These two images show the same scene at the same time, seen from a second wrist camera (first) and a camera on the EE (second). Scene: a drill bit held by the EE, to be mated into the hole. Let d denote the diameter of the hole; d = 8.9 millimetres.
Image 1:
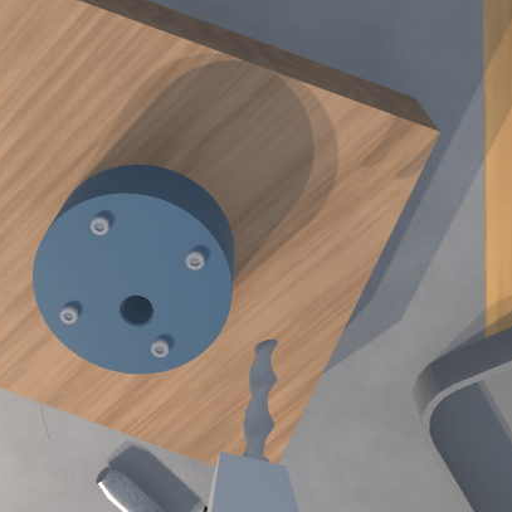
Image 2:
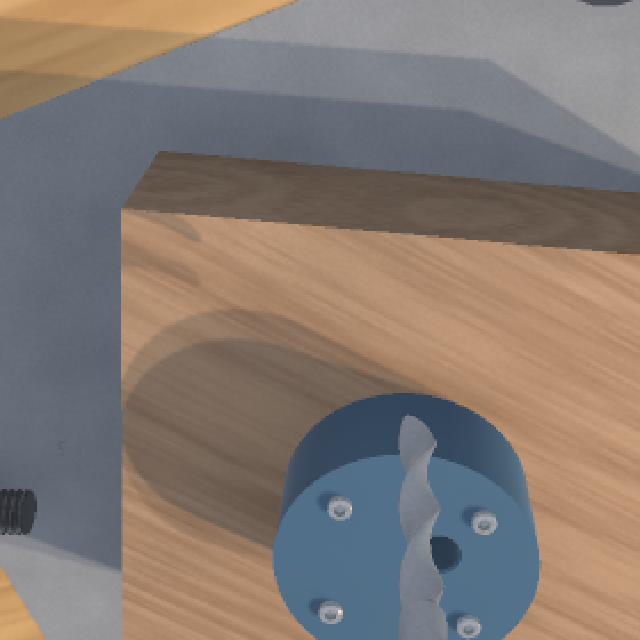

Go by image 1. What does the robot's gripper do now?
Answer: Swing the drill bit's tail end 3° right, pivoting on its leading end. Shift the drill bit 0.0358 m left. Then push it straight in.
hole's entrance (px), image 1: (137, 310)
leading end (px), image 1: (266, 345)
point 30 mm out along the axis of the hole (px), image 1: (118, 375)
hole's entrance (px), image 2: (437, 554)
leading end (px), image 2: (417, 427)
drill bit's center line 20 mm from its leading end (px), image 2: (419, 499)
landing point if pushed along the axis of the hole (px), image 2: (416, 406)
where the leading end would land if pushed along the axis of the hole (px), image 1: (265, 331)
